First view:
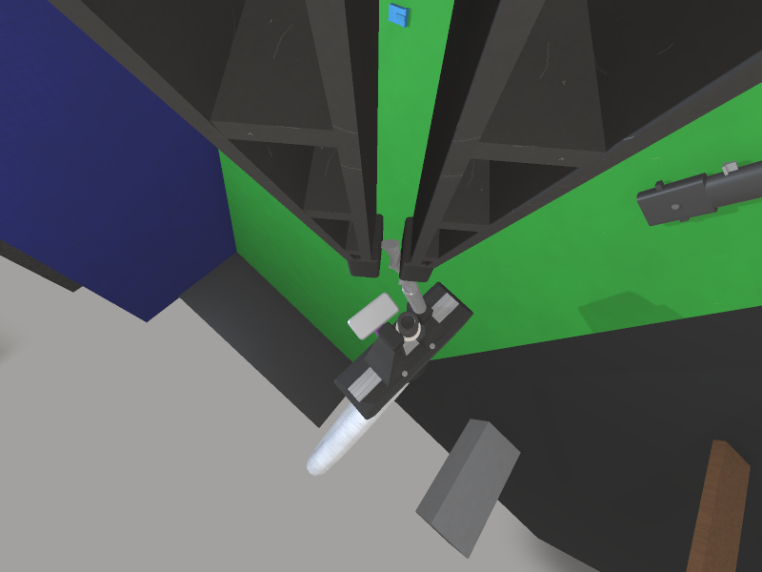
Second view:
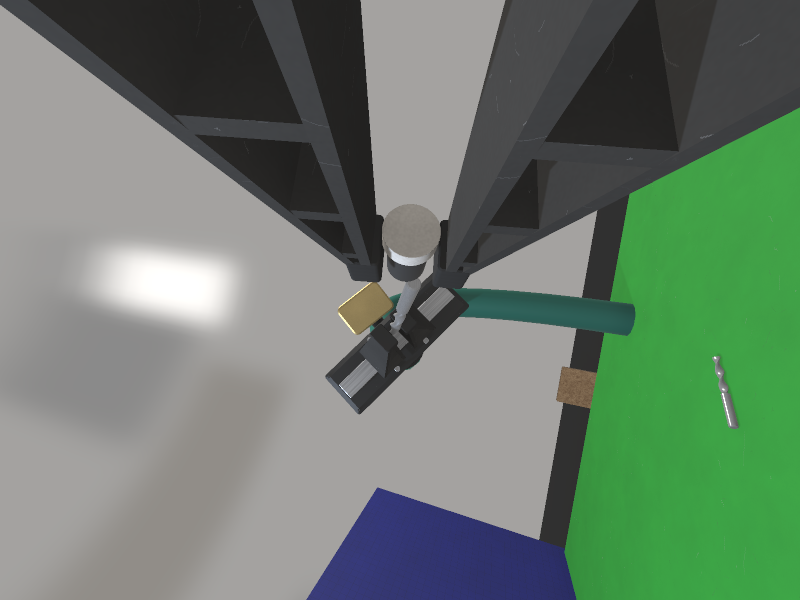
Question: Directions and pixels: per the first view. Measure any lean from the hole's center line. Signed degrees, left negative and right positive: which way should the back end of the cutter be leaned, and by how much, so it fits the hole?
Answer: +8.6°

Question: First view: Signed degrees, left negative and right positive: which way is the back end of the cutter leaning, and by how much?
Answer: -8.6°

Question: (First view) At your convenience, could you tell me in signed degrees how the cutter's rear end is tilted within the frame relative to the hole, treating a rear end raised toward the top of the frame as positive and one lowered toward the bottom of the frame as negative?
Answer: +1.6°

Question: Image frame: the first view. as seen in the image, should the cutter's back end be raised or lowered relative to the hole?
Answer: it should be lowered.

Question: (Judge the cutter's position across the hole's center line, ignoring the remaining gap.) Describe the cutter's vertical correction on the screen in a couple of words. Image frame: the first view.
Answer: Move it down

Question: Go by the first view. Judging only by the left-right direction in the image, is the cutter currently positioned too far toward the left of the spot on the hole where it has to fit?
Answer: No

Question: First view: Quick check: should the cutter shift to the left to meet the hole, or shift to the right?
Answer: It should shift to the left.

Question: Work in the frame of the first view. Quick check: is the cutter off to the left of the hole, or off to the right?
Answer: It's off to the right.
